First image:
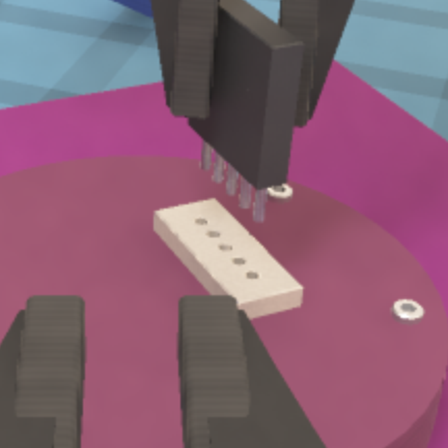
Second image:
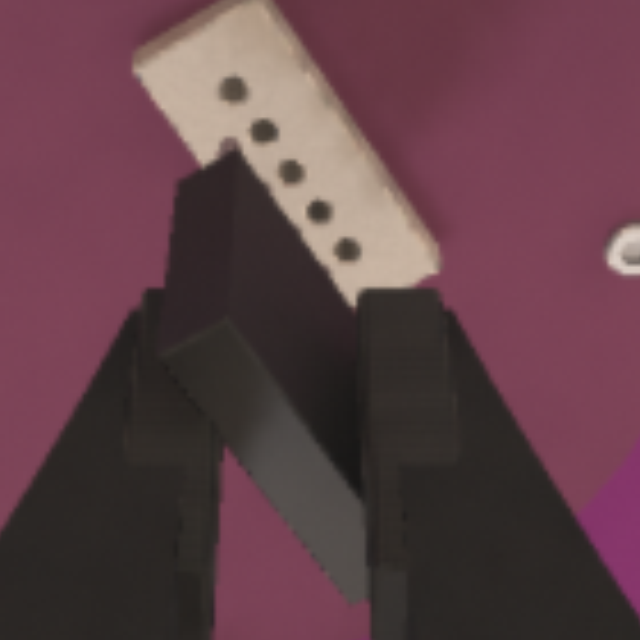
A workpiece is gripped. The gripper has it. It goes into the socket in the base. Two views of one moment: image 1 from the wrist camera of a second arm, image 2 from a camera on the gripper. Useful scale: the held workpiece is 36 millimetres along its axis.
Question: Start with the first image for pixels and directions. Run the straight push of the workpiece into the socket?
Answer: Yes. It's lined up and straight, so push it straight in.
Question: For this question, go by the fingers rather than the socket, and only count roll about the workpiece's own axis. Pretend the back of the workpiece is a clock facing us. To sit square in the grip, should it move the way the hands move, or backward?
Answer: It should move the way the hands move, 32°.
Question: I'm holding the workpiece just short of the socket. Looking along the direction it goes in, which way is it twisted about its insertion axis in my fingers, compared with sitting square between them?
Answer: Counterclockwise
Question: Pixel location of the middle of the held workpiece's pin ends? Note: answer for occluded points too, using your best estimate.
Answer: (231, 192)
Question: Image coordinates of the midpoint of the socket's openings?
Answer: (225, 246)
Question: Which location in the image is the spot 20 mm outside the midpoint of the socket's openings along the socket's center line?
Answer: (234, 156)
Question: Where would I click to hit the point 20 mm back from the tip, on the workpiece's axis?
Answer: (240, 97)
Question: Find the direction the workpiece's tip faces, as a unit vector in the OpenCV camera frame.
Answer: [-0.03, 0.84, 0.53]
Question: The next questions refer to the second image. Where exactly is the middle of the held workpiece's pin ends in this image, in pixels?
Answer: (291, 233)
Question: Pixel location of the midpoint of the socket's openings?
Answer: (291, 173)
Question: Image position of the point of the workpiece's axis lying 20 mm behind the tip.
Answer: (291, 352)
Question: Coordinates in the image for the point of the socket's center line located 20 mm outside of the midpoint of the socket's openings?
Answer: (291, 277)
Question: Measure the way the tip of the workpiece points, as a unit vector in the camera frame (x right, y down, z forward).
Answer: [0.01, -0.46, 0.89]
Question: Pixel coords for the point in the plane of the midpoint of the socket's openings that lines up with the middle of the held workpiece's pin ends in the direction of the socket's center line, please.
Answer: (291, 172)
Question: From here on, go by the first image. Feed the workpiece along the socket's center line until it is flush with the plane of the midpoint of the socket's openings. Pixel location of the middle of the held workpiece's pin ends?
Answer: (225, 246)
